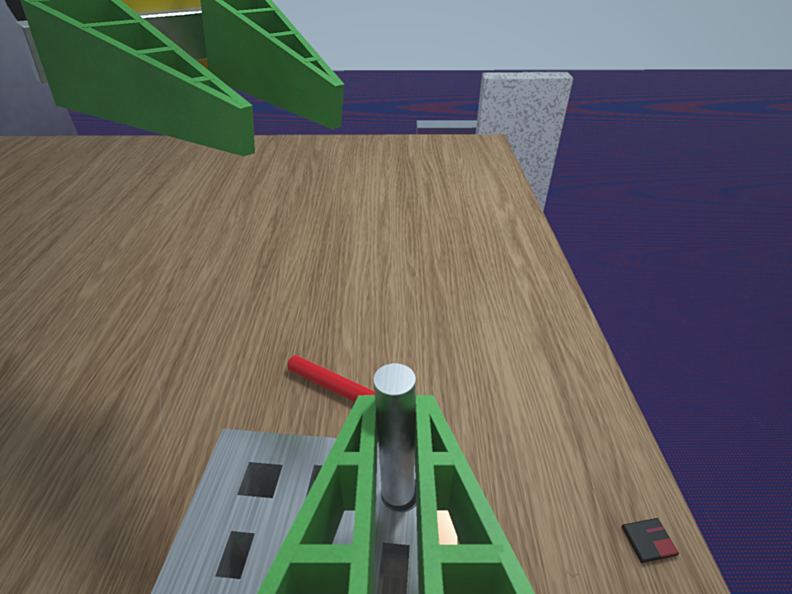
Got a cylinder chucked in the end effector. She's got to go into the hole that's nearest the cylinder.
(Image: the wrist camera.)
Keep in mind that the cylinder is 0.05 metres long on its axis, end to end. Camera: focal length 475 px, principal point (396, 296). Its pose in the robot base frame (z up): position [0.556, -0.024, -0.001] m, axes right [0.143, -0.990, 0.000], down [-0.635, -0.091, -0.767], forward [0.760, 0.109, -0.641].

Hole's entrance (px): (400, 492)
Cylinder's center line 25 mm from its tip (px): (396, 441)
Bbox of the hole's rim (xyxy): [383, 476, 417, 509]
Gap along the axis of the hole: 2 mm
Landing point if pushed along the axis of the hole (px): (398, 493)

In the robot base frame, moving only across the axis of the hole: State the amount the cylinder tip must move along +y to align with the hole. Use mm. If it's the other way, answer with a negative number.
-1

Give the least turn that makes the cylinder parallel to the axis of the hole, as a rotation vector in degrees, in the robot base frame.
[1, -2, 0]

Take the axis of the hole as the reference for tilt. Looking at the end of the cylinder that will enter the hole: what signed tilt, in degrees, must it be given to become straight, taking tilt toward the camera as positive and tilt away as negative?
-2°

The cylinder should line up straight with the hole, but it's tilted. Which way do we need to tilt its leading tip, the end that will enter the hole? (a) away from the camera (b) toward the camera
a

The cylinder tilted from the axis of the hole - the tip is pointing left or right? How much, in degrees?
1° right

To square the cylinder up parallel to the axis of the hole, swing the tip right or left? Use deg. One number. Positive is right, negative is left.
-1

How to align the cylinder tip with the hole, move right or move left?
Right

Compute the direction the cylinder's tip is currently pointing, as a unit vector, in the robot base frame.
[-0.03, -0.02, -1.00]
